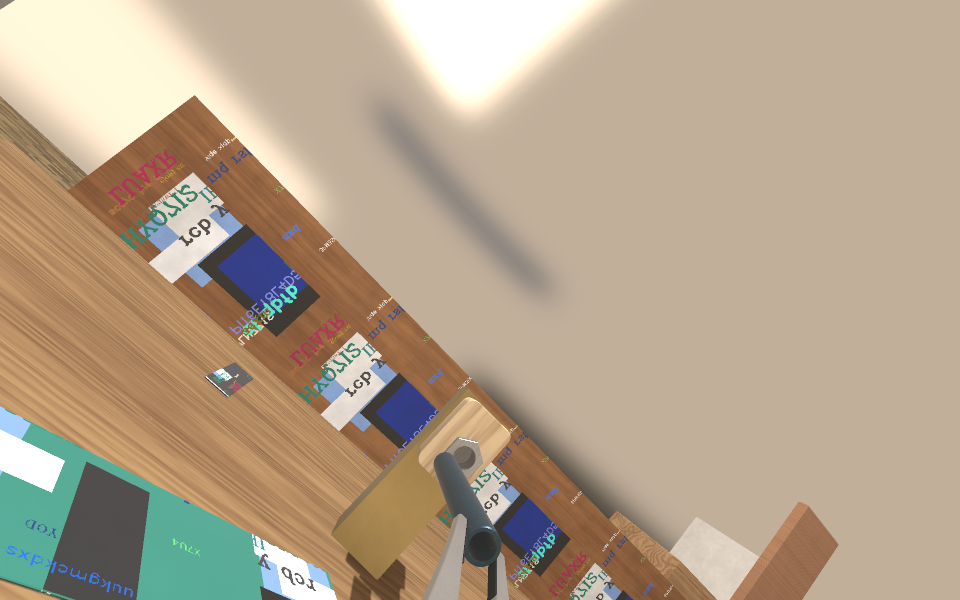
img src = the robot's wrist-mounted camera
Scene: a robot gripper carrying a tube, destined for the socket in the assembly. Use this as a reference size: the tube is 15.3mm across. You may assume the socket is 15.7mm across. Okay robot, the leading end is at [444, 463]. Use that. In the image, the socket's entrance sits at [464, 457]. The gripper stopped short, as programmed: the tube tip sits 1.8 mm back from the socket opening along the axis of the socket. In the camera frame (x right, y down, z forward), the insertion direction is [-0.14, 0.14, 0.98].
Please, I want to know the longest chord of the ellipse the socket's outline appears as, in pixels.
24 px
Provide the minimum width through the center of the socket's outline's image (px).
23 px
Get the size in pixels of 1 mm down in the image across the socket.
1.5
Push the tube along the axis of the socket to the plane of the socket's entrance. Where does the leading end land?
[444, 463]
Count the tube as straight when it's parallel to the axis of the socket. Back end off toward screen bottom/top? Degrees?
Toward screen bottom, 2°
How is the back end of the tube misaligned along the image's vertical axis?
Tilted down
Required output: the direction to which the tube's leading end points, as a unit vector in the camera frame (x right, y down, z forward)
[-0.18, 0.10, 0.98]
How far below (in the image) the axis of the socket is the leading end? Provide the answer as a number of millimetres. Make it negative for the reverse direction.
3
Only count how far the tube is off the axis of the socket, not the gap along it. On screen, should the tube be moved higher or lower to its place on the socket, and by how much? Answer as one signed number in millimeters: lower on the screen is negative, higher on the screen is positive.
+3 mm
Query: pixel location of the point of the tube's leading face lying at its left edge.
[433, 464]
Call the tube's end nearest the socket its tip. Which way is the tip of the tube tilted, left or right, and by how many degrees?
Left, 2 degrees
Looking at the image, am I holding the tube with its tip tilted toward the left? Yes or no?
Yes
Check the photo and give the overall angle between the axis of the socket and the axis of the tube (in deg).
3°
